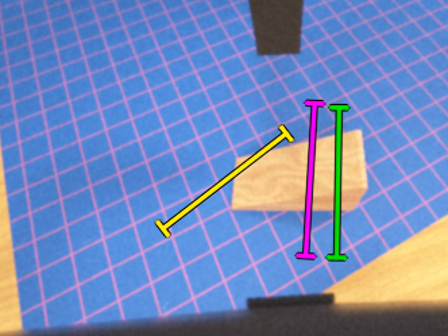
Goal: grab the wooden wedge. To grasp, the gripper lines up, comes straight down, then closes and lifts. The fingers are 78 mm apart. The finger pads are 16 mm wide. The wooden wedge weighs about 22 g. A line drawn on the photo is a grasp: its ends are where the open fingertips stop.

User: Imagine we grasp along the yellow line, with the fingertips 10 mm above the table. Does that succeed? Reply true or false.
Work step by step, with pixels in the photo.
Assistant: Open fingertips: (162, 228) and (286, 133)
Way in: clear.
The fingers overlap it by 7 mm from their tips.
They only catch its edge, so the first finger pushes it aside.
Answer: false
